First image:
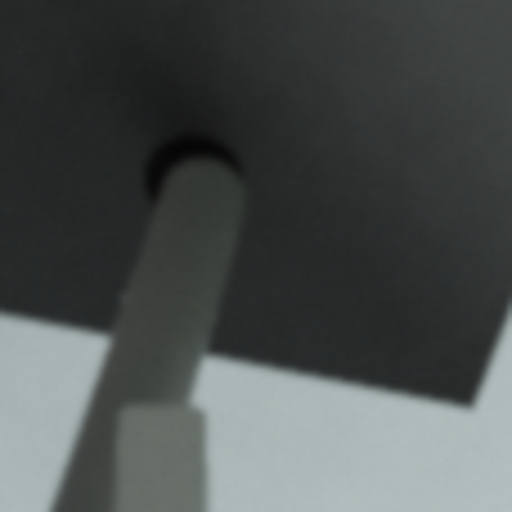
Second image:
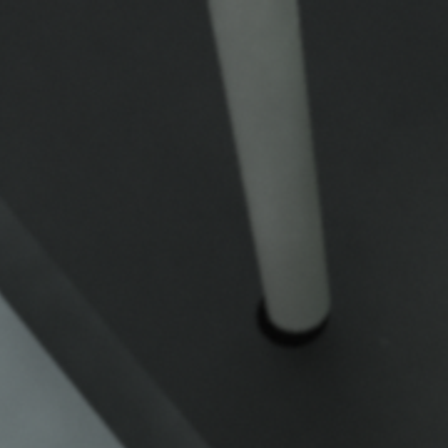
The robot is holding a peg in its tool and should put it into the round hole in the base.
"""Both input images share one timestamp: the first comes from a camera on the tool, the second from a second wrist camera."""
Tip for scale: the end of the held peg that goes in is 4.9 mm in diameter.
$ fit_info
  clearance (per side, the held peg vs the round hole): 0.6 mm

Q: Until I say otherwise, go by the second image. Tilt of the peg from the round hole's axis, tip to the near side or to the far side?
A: Near side

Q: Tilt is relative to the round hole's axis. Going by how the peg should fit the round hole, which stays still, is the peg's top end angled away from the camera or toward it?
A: The top end is angled 8 degrees away from the camera.

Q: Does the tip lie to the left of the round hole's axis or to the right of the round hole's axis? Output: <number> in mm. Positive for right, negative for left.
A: 0.6

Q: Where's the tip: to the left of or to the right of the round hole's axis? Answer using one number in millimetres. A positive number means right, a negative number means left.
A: 0.6

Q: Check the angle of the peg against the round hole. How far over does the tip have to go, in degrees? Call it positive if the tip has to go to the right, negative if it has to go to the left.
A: -5°

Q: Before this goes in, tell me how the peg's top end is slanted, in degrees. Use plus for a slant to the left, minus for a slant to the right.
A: +5°

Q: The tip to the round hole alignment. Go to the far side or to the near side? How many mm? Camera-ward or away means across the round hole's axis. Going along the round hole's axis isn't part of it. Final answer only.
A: 0.5 mm to the far side
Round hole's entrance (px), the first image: x=192, y=178
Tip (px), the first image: x=205, y=195
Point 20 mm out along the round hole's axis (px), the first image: x=194, y=371
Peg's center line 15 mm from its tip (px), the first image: x=164, y=325
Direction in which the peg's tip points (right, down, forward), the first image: [0.14, -0.46, 0.88]
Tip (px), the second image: x=299, y=307
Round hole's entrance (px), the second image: x=292, y=315
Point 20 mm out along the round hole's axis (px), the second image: x=289, y=158
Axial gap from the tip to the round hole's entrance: 2.0 mm
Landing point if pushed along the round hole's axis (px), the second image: x=299, y=319
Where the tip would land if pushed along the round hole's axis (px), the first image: x=204, y=178
